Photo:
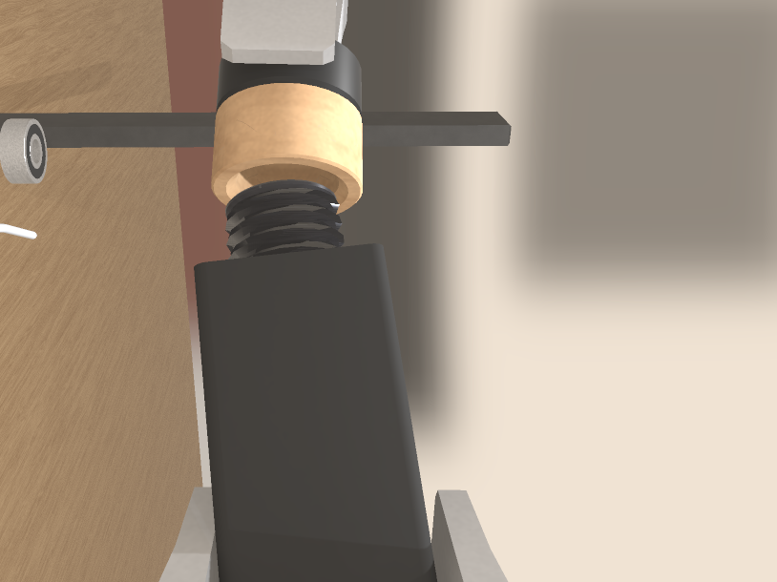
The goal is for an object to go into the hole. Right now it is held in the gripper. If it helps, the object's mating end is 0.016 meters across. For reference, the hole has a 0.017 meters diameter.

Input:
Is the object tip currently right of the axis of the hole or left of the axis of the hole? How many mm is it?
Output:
1 mm left
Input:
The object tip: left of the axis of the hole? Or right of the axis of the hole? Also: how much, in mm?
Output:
1 mm left
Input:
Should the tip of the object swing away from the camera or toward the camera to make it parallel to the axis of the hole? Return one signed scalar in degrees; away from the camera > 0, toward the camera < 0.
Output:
-1
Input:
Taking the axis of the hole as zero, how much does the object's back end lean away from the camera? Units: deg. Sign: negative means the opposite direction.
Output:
-1
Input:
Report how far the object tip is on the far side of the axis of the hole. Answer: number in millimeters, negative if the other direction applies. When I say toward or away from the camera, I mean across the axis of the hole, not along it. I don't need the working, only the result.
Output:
-17
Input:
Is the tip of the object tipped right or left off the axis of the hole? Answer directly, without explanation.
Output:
Left
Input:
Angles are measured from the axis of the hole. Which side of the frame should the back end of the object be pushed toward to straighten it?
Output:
Left
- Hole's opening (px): (287, 192)
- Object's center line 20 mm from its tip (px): (297, 344)
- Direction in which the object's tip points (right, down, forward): [-0.13, -0.93, 0.36]
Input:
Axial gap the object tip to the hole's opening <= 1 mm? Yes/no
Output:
No
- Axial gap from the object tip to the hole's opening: 10 mm
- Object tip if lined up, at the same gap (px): (285, 249)
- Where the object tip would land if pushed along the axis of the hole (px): (282, 139)
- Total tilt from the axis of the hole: 8 deg
